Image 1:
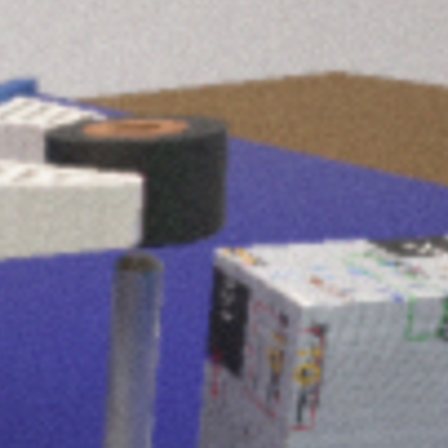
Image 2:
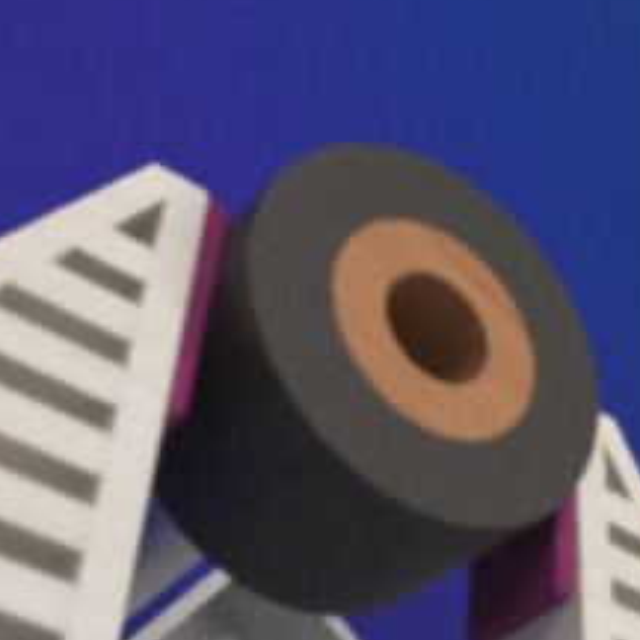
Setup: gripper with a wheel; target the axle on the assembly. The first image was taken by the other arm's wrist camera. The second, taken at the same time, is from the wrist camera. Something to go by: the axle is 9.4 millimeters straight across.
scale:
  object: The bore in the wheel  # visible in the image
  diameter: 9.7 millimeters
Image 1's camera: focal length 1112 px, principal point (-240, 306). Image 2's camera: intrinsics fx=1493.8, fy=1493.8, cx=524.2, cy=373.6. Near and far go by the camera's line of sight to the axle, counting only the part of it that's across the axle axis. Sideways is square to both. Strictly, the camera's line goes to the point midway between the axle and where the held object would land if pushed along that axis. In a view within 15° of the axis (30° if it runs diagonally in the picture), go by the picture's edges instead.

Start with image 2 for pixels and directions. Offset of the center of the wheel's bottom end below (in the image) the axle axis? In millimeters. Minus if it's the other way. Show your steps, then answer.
Leading end at (300, 434), axle at (253, 448)
Gap along the axis ≈ 5.6 mm
Pushed straight on, it lands at (264, 464)
Its miss has a component of 18.8 px down in the image
Scale that way ≈ 11.71 px/mm
Offset = 18.8 / 11.71 = 1.6 mm
Final answer: +1.6
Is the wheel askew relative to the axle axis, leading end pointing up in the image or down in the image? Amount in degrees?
Up, 1°
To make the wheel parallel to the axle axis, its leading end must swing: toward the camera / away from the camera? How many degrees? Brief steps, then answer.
If it were straight, the wheel would be seen about 45° from end-on
It's seen about 42° from end-on
Its rear end leans 45 - 42 = 3° toward the camera, so its leading end points away from the camera
Final answer: Toward, 3°
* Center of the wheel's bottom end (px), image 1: (133, 228)
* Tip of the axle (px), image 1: (138, 254)
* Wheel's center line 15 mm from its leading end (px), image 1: (134, 150)
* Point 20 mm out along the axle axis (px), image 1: (145, 152)
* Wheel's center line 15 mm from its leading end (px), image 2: (404, 352)
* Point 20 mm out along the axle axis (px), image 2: (391, 332)
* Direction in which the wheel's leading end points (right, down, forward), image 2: [-0.63, 0.44, 0.63]
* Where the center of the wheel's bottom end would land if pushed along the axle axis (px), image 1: (131, 256)
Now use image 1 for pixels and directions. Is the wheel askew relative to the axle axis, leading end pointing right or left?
Right
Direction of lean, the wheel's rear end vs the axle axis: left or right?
Left
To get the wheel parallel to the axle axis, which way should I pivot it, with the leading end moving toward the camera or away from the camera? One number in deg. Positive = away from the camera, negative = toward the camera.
+1
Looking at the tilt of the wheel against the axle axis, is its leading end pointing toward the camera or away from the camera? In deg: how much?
Toward, 1°
